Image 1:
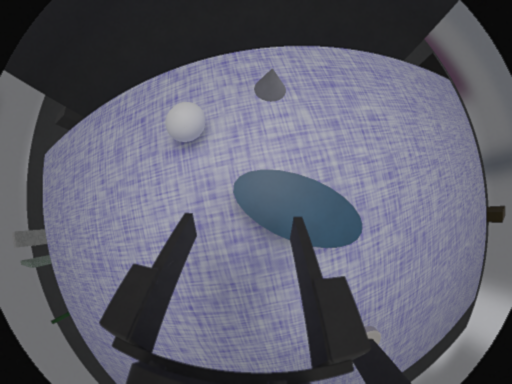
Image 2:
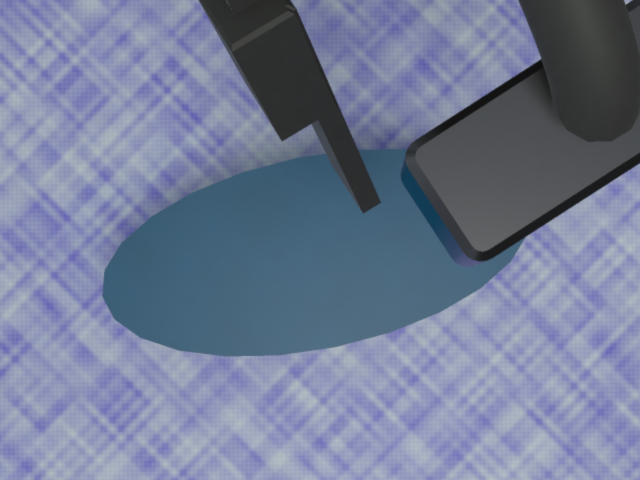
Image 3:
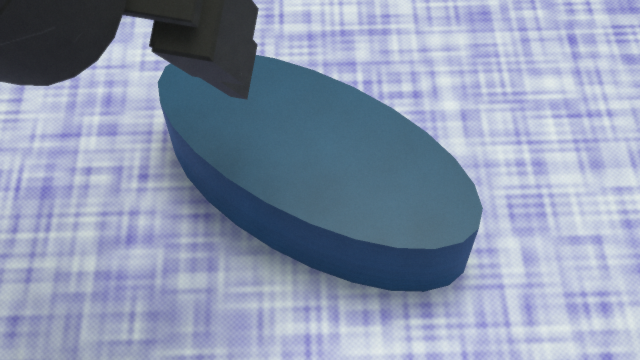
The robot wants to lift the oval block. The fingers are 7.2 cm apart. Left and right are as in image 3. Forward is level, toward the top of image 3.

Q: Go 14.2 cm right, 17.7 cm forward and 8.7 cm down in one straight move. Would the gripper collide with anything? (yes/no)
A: no
